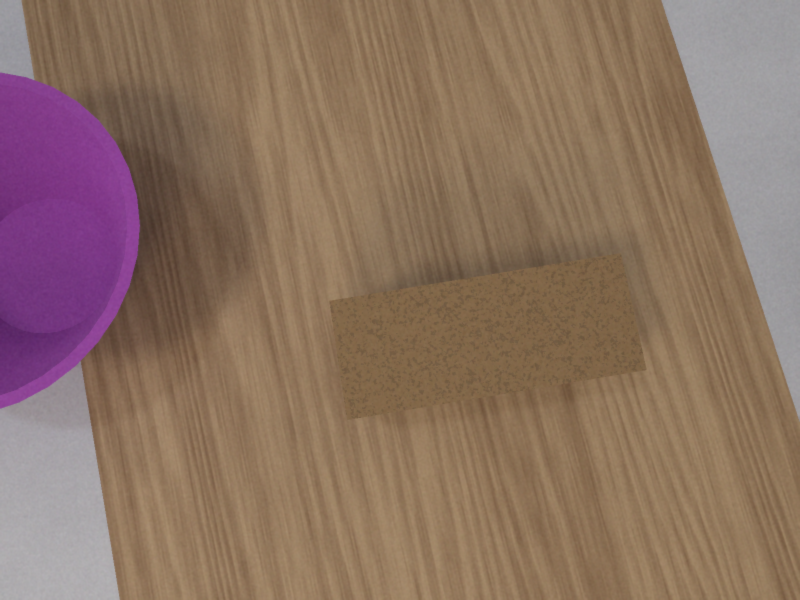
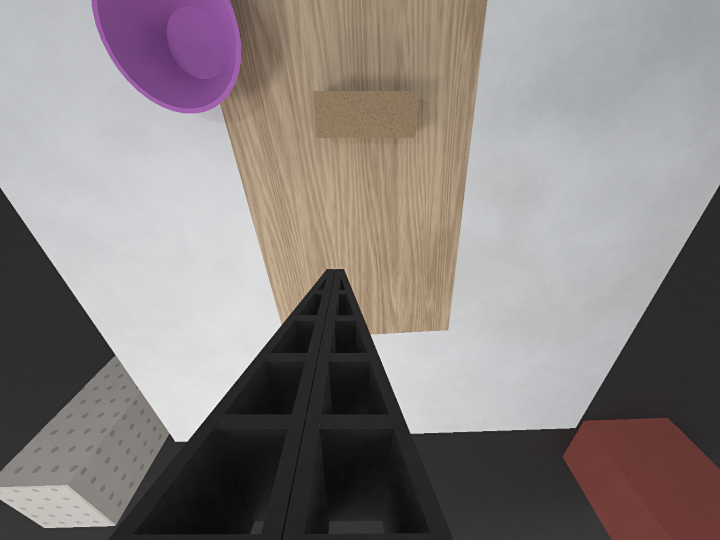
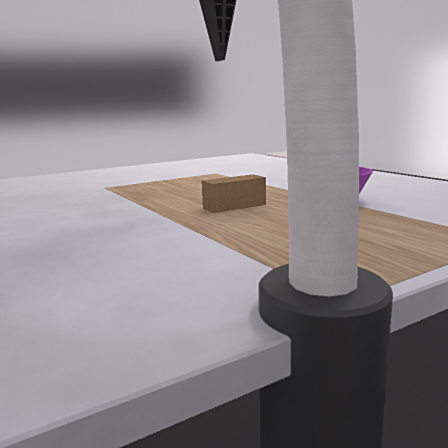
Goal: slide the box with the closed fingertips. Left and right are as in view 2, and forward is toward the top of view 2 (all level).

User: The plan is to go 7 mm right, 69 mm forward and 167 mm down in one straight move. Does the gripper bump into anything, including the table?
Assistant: Yes
